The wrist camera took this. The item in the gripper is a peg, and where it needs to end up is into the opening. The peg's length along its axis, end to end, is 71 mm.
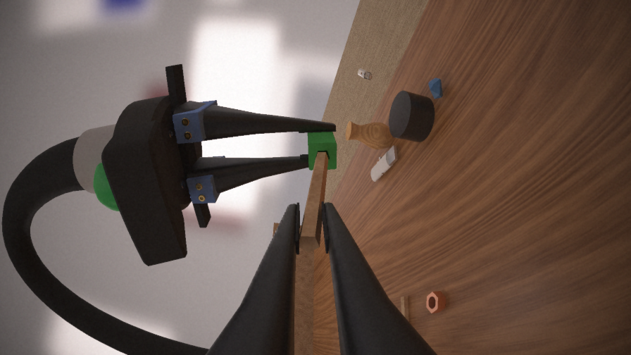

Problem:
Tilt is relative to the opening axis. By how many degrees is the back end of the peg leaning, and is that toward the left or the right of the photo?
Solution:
7°, toward the left.
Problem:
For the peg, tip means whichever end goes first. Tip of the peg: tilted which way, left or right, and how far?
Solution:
7° to the right
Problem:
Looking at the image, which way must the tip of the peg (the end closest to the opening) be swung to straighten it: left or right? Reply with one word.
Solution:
left
